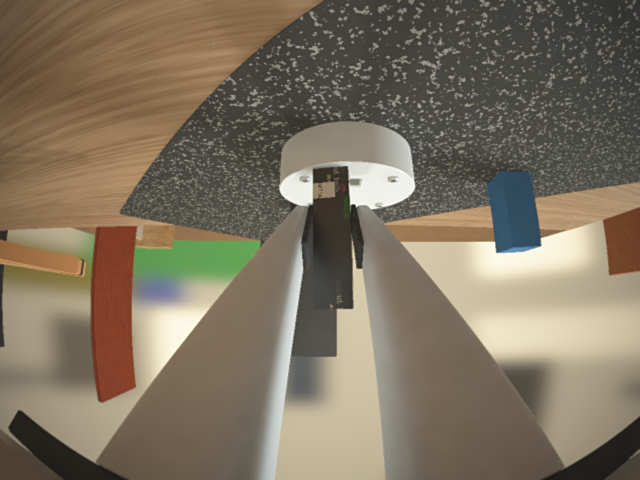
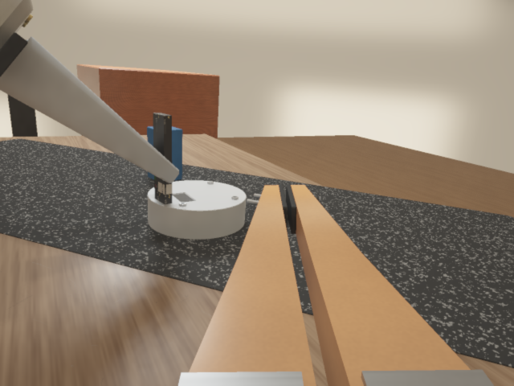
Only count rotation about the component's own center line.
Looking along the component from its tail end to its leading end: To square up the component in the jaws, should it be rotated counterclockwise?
No
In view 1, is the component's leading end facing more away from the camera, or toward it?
Away
